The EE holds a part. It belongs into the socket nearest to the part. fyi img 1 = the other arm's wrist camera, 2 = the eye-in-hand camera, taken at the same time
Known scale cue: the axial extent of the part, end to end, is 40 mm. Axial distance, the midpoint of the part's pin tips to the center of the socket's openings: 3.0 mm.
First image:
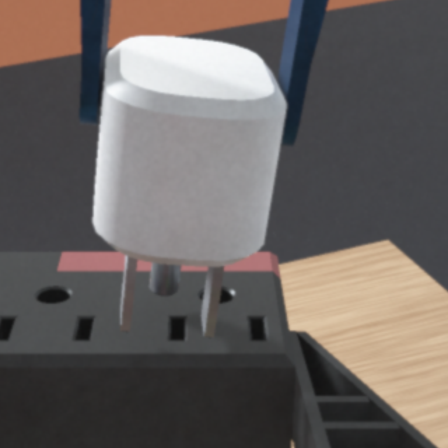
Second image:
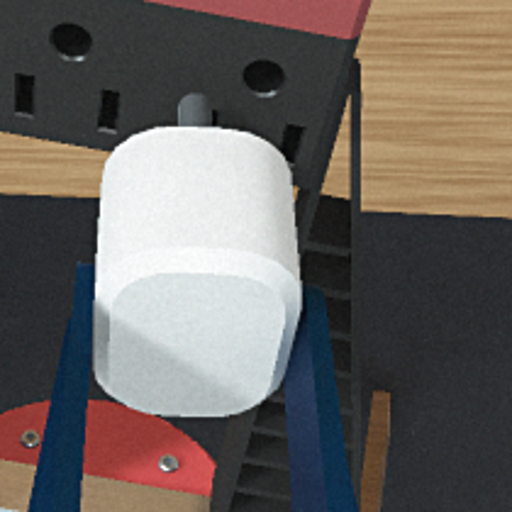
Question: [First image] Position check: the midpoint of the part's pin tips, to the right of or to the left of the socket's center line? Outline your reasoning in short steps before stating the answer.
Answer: Tip at [164, 308], socket at [217, 311]
Gap along the axis ≈ 3.0 mm
Pushed straight in, it lands at [165, 324]
Its miss has a component of 52.2 px left
Scale that way ≈ 6.19 px/mm
Offset = 52.2 / 6.19 = 8.4 mm
Answer: Left
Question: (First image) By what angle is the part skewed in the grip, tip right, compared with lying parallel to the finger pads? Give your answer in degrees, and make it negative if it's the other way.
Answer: 0
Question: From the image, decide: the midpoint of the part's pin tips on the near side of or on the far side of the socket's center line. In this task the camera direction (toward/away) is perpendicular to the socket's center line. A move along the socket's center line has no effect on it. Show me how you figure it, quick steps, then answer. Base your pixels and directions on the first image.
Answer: The first image: tip at [164, 308], socket at [217, 311]
The second image: tip at [192, 136], socket at [255, 111]
Let g be the gap along the axis, d the offset away from the first image's camera, and s the offset to the right in the first image
s ≈ -8.4 mm
In the first image it looks 0.4 mm out along the axis: 0.87 g + 0.49 d + 0.01 s = 0.4
In the second image it looks 4.5 mm out along the axis: 0.62 g - 0.78 d + 0.07 s = 4.5
Solving: g = 2.9 mm, d = -4.2 mm
Answer: Near side
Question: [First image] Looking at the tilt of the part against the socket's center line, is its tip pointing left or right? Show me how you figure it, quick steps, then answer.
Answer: Tip at [164, 308]
30 mm back along its center line: [186, 129]
If it were straight, that would be at [162, 128]
The difference has a component of 24.6 px right
At about 6.89 px/mm, that's 24.6 / 6.89 = 3.6 mm
Its back end leans asin(3.6 / 30) = 7° that way, so its tip points left
Answer: Left
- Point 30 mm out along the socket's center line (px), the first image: [219, 137]
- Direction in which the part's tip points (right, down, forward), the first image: [-0.12, 0.90, 0.43]
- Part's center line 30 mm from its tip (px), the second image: [193, 291]
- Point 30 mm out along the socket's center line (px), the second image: [237, 260]
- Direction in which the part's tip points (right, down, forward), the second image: [0.01, -0.79, 0.61]
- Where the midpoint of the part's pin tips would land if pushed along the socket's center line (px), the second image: [194, 123]
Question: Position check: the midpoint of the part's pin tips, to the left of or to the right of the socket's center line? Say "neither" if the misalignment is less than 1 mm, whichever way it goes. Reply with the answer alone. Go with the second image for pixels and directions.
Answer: Left
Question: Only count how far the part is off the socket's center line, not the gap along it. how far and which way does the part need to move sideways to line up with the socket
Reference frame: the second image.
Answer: 8.6 mm right
